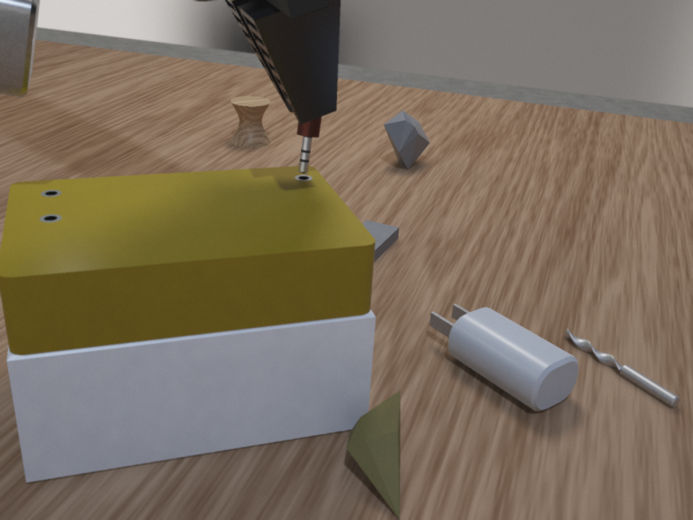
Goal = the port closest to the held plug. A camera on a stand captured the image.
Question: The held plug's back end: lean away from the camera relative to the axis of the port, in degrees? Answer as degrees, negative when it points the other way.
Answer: +9
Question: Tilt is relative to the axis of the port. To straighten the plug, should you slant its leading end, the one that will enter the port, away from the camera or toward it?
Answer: away
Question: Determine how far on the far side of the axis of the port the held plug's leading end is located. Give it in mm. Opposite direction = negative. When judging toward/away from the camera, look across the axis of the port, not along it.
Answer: +0.9
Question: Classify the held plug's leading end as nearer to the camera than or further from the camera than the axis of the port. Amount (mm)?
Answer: 0.9 mm further
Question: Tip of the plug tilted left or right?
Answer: Left
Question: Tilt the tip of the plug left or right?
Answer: Right
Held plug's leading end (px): (302, 172)
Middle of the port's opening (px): (303, 177)
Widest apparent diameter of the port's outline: 11 px
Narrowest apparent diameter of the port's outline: 4 px
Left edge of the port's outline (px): (298, 177)
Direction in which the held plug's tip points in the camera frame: [-0.15, 0.95, 0.28]
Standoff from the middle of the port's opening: 1.8 mm
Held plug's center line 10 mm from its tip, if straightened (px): (303, 146)
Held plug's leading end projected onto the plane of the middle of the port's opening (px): (302, 177)
